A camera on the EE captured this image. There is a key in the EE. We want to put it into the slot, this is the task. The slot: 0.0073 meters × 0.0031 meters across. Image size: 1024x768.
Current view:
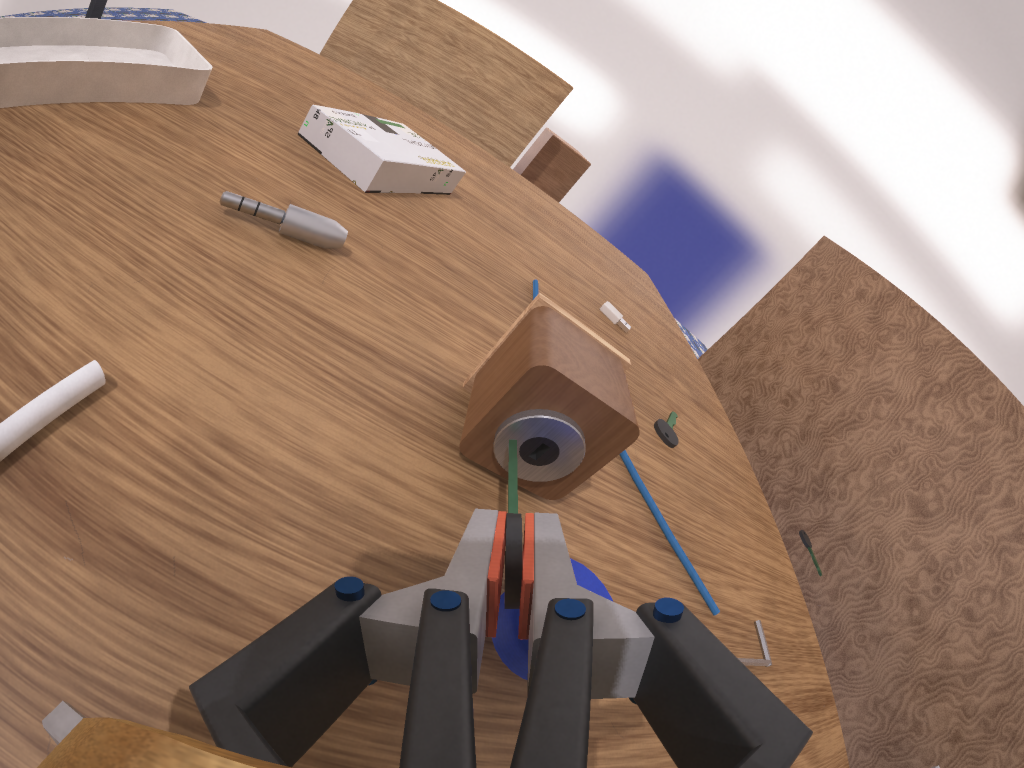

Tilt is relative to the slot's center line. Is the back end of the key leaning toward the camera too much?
Yes

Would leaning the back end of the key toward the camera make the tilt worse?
Yes

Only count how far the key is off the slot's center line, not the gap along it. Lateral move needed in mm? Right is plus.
8.2 mm

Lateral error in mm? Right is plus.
-8.2 mm

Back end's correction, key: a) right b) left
b

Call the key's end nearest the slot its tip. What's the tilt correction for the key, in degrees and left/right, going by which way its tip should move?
3.5° right

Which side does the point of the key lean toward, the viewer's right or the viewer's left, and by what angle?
The viewer's left, 3.5°

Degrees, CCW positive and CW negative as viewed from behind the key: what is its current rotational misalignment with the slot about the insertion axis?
34.8°

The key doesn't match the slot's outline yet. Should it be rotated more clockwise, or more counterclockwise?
It should be rotated more clockwise.

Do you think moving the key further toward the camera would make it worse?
Yes
